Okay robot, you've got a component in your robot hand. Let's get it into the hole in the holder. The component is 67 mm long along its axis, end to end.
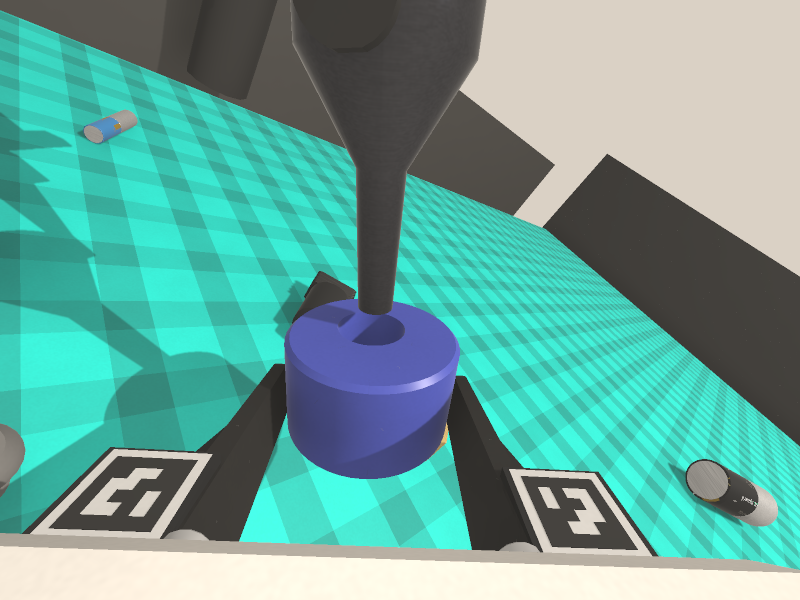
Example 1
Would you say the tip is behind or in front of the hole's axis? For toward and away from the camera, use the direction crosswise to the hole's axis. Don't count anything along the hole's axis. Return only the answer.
behind
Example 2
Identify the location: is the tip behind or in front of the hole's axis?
behind
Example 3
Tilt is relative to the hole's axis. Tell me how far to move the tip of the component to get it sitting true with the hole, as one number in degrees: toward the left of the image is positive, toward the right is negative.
2°
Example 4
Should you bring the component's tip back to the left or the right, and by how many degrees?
The left, 2°
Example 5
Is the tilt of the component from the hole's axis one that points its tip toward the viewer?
no
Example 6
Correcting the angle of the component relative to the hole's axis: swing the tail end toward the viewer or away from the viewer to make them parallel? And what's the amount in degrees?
2° away
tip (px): x=375, y=306
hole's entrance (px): x=371, y=327
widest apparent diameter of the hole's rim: 67 px
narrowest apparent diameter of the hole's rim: 33 px
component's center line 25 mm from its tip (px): x=379, y=214
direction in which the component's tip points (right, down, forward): [-0.07, 0.89, 0.45]
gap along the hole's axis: 5.6 mm
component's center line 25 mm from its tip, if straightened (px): x=382, y=213
